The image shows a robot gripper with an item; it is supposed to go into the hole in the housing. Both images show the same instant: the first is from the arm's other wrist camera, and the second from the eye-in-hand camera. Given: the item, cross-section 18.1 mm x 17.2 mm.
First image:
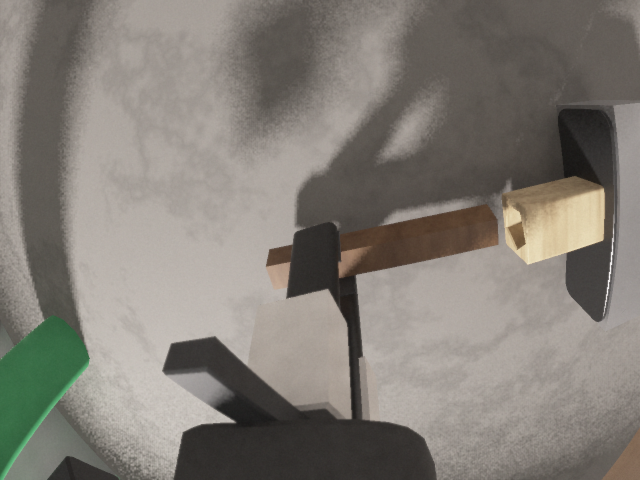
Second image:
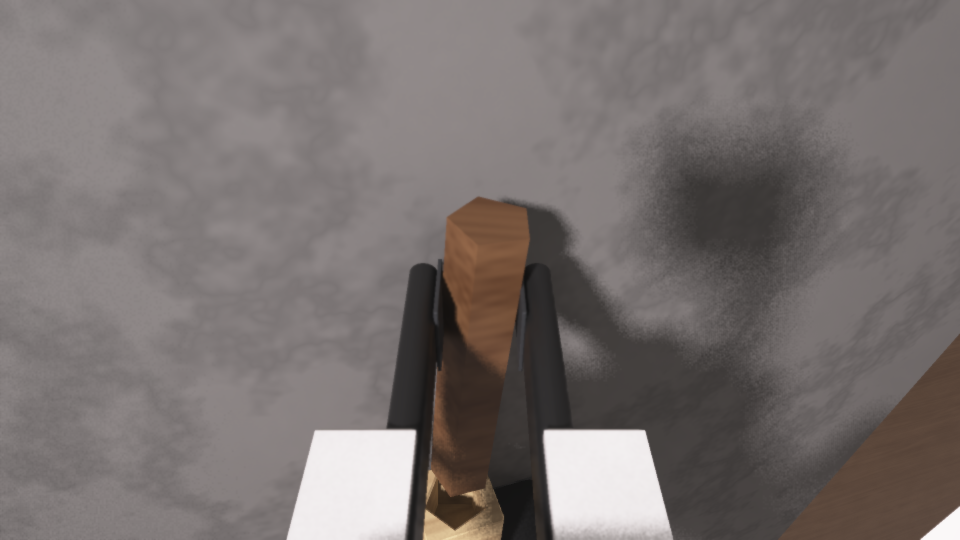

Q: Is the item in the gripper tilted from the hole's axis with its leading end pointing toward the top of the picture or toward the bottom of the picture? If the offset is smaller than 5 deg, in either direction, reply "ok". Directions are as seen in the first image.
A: ok
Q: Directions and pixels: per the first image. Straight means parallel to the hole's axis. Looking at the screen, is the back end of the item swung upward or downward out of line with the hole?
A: upward
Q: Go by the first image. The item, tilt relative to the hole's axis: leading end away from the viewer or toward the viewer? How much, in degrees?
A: Away, 2 deg
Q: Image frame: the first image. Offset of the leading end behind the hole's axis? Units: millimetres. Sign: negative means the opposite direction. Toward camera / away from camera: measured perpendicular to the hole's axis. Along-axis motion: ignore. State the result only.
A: 1.5
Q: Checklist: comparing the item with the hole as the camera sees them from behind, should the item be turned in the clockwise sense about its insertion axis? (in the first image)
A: No
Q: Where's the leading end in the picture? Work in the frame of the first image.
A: (491, 225)
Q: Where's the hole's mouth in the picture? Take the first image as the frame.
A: (514, 227)
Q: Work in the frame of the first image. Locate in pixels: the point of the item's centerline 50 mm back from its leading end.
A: (378, 249)
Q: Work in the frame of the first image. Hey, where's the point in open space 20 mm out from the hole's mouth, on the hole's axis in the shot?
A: (473, 238)
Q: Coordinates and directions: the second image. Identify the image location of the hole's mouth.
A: (455, 497)
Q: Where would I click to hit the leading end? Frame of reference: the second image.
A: (460, 470)
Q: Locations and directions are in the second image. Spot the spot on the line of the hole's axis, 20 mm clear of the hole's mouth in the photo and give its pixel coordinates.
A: (456, 462)
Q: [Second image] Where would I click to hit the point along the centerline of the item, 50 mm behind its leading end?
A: (473, 366)
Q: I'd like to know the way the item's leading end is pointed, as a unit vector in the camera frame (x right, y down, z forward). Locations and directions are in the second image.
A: [-0.09, 0.77, 0.63]
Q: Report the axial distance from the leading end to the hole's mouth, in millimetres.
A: 10.2 mm
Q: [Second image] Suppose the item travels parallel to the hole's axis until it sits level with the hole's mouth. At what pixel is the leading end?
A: (460, 487)
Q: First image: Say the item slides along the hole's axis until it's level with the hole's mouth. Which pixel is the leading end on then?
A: (511, 220)
